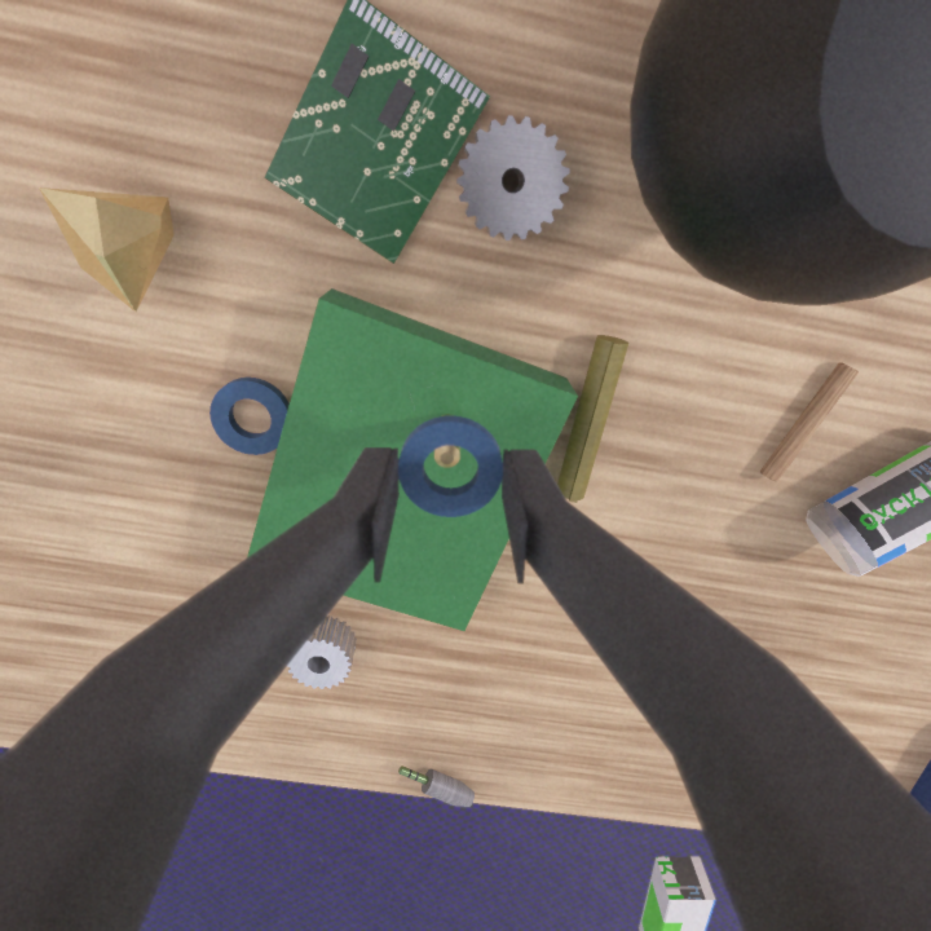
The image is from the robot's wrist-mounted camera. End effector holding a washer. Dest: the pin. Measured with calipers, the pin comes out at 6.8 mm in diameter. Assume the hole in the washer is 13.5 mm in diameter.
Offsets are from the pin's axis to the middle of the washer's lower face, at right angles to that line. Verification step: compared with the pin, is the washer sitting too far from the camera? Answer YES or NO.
NO
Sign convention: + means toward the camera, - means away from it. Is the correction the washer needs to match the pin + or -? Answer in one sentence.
The correction is -.
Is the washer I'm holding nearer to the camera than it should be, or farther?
It's nearer than it should be.
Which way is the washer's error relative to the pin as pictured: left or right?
Right
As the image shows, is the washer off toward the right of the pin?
Yes
